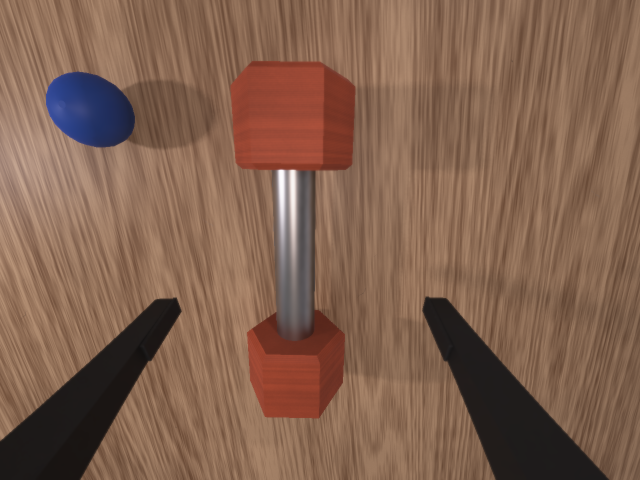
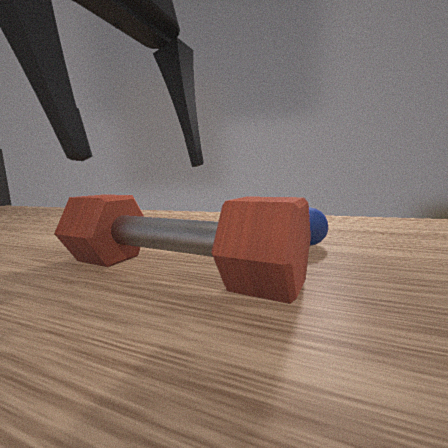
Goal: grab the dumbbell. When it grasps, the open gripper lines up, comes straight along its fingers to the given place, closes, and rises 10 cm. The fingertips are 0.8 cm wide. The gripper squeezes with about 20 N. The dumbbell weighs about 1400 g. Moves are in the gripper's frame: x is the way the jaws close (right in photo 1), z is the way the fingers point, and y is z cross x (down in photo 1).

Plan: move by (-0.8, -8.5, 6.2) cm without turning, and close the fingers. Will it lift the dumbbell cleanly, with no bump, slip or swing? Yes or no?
No

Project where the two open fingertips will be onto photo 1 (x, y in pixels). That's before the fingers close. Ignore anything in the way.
(172, 70) and (395, 66)
